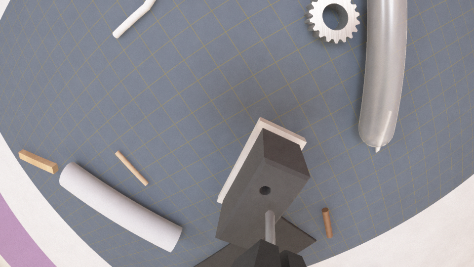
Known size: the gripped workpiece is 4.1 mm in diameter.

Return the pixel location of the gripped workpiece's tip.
(269, 210)
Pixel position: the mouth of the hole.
(265, 191)
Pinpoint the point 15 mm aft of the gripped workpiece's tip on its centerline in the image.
(270, 234)
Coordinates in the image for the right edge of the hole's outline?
(270, 190)
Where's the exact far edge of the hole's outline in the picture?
(265, 195)
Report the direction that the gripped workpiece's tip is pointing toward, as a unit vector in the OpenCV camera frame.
[0.09, -0.41, 0.91]
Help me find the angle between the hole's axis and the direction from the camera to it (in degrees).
37°
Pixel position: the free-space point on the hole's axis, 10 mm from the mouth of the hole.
(265, 204)
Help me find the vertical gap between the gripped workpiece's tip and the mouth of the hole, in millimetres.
10 mm
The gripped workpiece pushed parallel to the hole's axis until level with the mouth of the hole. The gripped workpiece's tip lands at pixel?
(269, 197)
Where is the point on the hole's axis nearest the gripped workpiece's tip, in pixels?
(265, 204)
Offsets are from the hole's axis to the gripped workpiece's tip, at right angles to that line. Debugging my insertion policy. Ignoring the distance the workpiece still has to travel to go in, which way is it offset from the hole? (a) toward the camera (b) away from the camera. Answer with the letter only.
b
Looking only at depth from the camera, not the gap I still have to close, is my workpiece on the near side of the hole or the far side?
It's on the far side.
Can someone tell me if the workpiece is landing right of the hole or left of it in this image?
It's landing right of it.
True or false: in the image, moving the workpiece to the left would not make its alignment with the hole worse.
True
